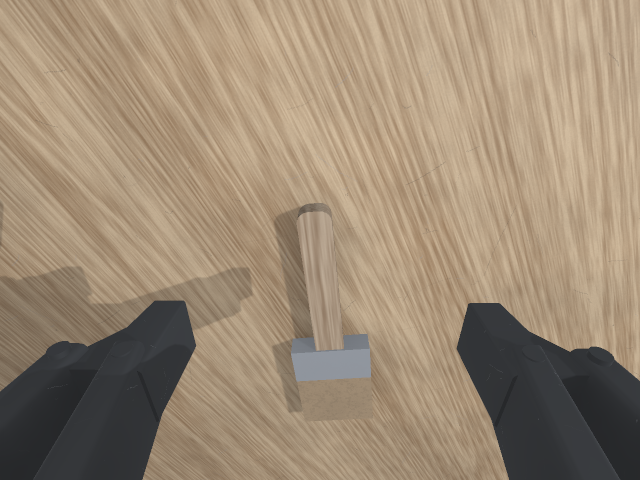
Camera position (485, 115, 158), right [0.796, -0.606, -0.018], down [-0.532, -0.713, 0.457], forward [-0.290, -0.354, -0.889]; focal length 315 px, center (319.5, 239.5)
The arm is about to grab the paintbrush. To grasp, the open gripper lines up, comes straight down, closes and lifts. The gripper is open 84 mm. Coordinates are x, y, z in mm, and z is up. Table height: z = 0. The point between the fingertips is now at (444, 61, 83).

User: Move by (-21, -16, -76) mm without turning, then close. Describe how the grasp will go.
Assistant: It's held firmly, and lifts cleanly.
